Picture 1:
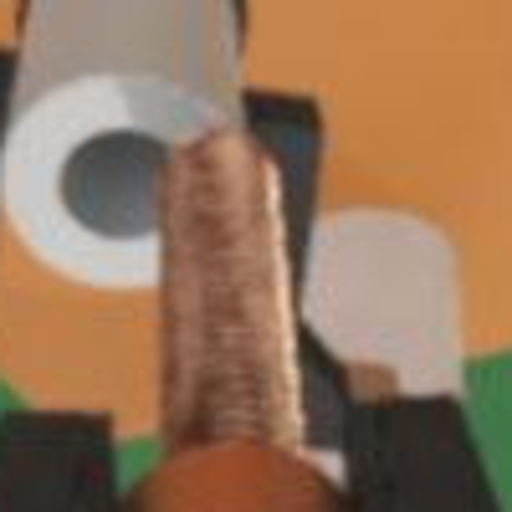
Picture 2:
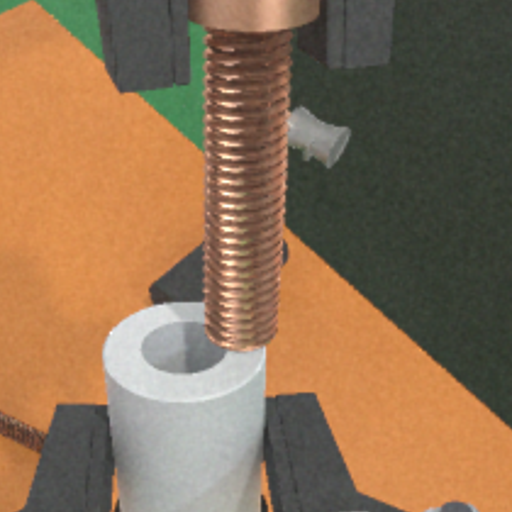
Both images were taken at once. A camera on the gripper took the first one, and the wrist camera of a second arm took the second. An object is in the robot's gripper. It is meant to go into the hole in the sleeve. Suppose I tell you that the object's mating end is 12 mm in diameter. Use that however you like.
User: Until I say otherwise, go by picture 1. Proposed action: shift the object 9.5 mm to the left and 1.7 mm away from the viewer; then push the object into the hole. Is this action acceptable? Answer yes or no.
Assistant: No. Tilt the object's back end 2° toward the viewer, pivoting on its tip. Then make that move, and slide it straight in.
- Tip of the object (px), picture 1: [215, 174]
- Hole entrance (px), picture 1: [122, 185]
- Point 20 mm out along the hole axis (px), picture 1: [116, 292]
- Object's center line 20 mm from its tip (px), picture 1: [221, 288]
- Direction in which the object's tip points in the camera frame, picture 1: [-0.04, -0.37, 0.93]
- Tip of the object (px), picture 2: [240, 330]
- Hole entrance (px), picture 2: [184, 346]
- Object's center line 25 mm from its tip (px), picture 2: [244, 194]
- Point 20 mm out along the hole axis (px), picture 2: [179, 237]
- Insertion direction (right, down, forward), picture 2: [0.02, 0.92, 0.40]
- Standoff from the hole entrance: 0.4 mm
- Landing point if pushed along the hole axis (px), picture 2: [240, 332]
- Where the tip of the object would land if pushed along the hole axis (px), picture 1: [215, 173]
